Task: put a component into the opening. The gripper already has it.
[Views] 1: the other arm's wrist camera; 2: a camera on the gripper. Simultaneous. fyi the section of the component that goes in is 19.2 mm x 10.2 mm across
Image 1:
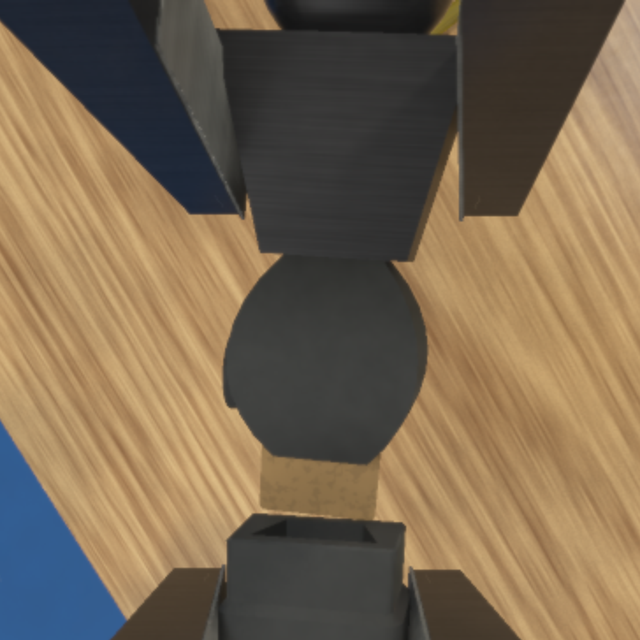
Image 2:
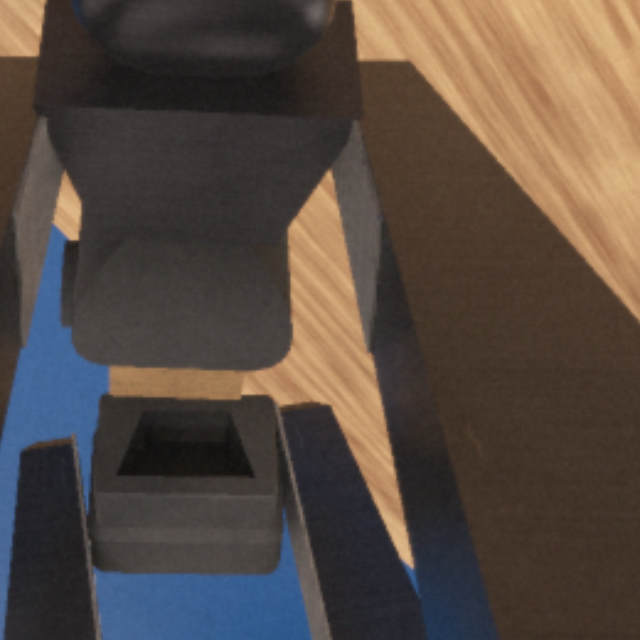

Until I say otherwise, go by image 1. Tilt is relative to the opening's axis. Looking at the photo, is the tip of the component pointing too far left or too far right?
It's pointing too far left.
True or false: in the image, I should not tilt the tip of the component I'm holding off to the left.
True
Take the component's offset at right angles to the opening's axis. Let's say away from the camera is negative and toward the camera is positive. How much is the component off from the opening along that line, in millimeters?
-12 mm
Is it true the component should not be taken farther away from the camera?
Yes
